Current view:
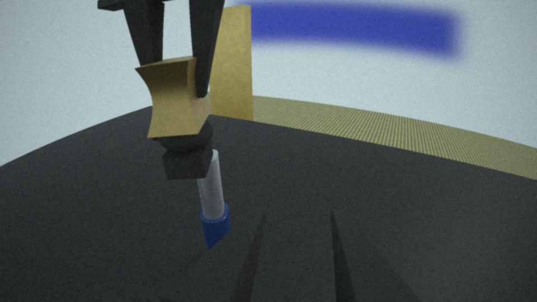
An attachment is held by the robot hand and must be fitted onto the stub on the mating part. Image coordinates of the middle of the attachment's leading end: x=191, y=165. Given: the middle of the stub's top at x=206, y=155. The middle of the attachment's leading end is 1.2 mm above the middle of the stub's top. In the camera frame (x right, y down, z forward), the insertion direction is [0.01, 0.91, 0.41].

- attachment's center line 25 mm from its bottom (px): x=185, y=132
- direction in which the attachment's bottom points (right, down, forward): [0.04, 0.90, 0.43]
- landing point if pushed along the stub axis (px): x=191, y=167
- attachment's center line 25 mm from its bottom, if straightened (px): x=186, y=131

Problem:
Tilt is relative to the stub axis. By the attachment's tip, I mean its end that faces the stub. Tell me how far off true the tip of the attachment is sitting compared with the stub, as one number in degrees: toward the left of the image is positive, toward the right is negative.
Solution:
-2°

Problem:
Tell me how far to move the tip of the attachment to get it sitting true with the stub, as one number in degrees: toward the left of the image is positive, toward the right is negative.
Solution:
2°

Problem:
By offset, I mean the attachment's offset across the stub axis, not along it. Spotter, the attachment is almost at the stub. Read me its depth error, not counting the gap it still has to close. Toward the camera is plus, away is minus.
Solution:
+15.4 mm

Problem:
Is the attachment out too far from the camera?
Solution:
No
